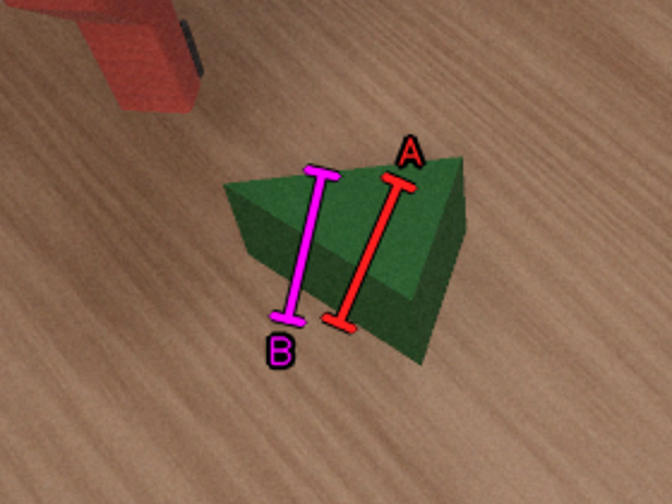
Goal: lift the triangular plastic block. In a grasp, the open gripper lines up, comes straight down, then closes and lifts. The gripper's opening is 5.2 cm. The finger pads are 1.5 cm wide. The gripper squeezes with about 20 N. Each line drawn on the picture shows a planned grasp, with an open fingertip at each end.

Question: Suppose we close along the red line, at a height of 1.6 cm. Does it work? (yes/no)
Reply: yes
